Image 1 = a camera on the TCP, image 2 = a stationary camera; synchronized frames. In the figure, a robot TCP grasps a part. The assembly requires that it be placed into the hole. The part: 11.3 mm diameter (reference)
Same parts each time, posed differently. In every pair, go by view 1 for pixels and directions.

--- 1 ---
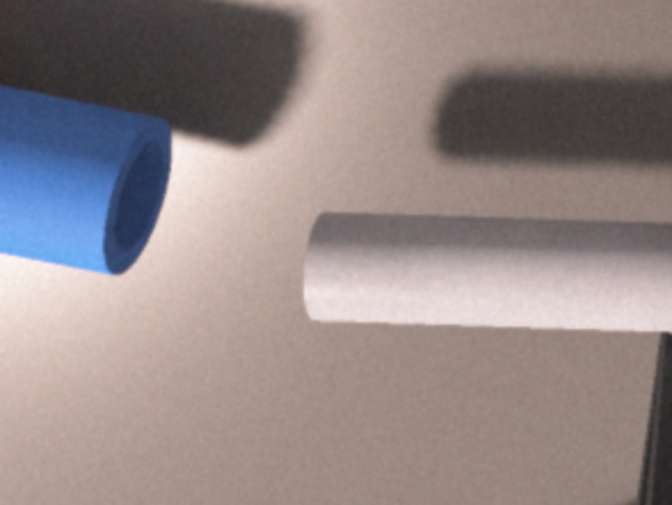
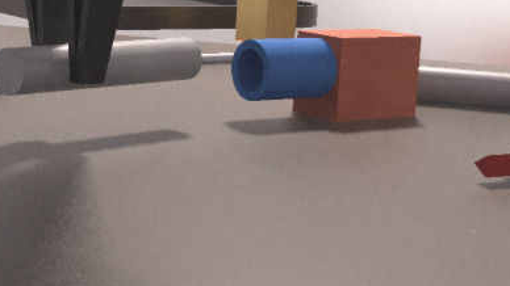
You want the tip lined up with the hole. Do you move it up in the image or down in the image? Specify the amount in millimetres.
up, 3 mm

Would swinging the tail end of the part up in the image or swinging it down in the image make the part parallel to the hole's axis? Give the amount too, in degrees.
down, 9°

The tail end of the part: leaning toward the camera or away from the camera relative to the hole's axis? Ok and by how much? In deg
toward, 7°

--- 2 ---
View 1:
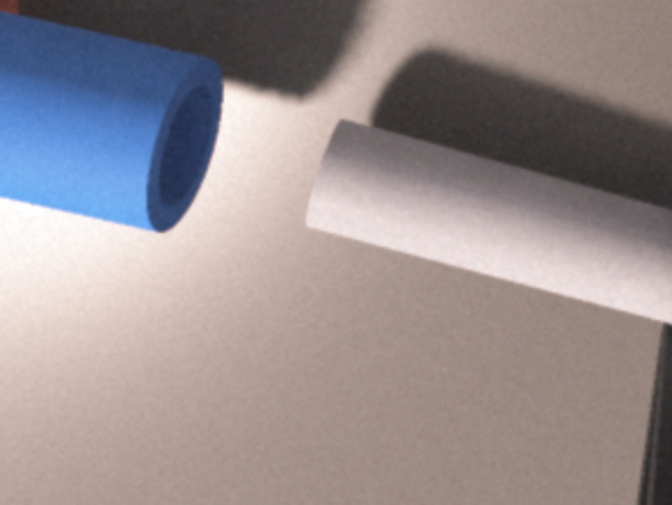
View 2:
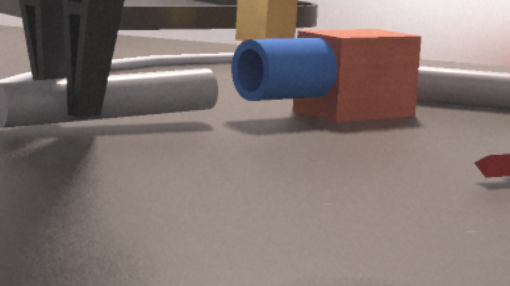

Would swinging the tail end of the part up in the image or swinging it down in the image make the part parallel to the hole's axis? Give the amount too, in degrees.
up, 3°

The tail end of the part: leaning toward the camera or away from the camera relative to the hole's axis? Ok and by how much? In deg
away, 5°

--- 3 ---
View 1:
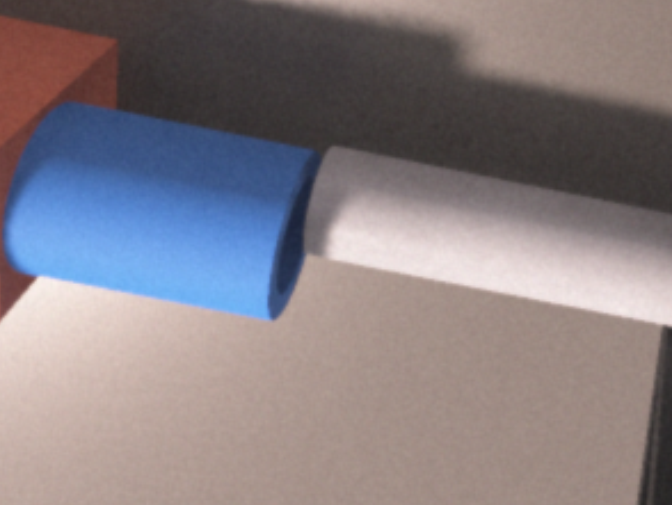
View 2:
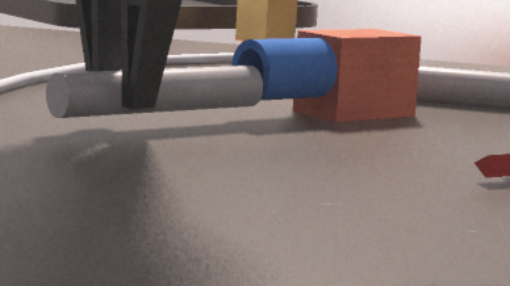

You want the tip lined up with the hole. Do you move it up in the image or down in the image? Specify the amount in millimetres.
down, 4 mm

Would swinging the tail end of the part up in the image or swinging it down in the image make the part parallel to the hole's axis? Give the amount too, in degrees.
0°

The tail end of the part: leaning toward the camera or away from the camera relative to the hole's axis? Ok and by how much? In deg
0°
